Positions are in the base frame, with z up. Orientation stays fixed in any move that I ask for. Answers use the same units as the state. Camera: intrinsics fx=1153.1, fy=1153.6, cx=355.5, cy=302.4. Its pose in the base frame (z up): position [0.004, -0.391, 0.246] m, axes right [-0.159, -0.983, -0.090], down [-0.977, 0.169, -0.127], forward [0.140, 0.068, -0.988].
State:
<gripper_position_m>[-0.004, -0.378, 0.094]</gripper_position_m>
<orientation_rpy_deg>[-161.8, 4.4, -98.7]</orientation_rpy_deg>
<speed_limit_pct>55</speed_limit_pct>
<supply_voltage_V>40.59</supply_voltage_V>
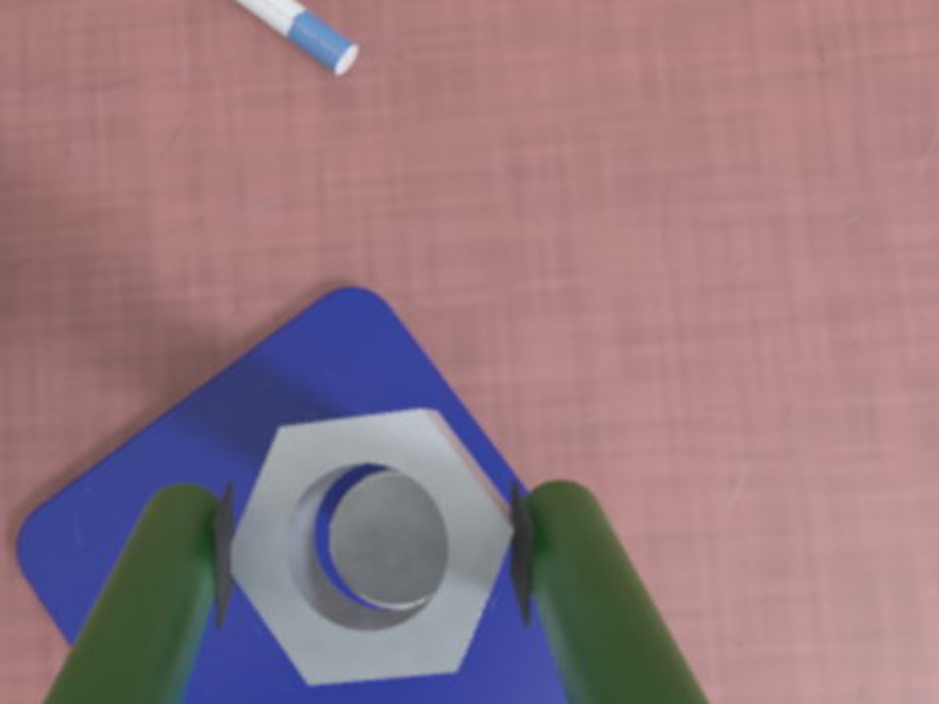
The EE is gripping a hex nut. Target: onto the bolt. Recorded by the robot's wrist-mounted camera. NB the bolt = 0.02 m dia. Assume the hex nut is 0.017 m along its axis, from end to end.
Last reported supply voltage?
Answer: 40.59 V

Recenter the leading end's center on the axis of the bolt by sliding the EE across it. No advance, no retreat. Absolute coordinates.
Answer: [-0.005, -0.379, 0.094]
